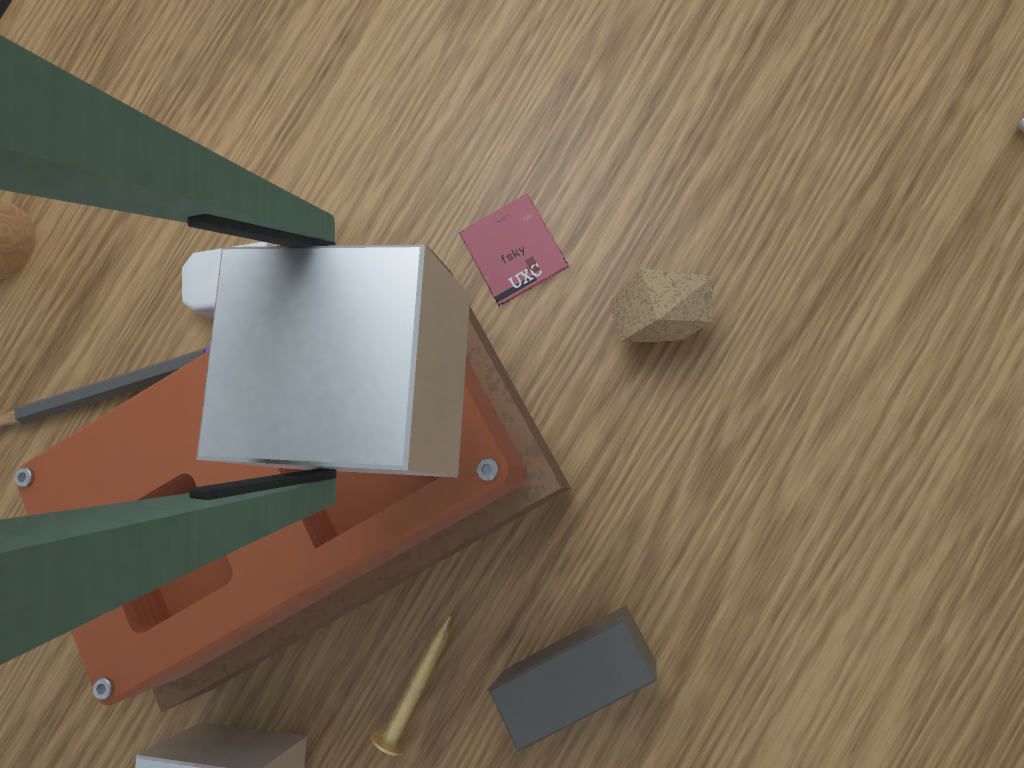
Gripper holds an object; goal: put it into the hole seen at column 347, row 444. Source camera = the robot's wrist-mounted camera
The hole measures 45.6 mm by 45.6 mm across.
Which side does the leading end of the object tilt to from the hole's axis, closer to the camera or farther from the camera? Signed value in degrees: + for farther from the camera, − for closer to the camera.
-1

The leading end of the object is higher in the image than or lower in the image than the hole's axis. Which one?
higher

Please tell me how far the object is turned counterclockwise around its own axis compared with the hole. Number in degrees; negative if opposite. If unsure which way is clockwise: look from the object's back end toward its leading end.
-32

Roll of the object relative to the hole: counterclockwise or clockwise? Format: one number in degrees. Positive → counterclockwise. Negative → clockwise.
-32

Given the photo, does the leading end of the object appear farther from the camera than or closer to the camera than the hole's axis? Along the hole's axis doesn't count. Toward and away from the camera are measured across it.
closer

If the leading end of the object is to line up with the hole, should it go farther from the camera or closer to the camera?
farther
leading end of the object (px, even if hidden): (378, 383)
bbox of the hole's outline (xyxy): [254, 342, 445, 548]
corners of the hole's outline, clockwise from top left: (254, 416), (378, 342), (445, 474), (315, 548)
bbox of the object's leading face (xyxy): [290, 299, 467, 474]
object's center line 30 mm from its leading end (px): (326, 359)
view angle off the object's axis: 23°
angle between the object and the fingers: 21°
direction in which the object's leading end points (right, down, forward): [0.19, 0.16, 0.97]

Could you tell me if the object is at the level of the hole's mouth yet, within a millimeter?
no
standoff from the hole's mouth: 37.3 mm
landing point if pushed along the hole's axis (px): (423, 401)
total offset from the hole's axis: 26.8 mm
